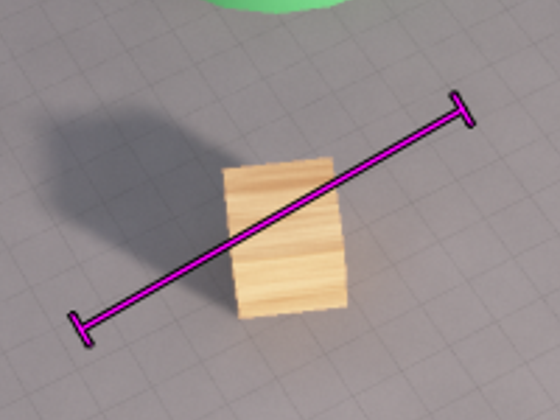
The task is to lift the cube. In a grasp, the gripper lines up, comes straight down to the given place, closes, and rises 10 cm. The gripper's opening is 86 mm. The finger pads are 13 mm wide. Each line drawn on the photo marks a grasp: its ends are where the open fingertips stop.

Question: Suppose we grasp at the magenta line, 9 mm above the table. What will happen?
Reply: It's held firmly, and lifts cleanly.
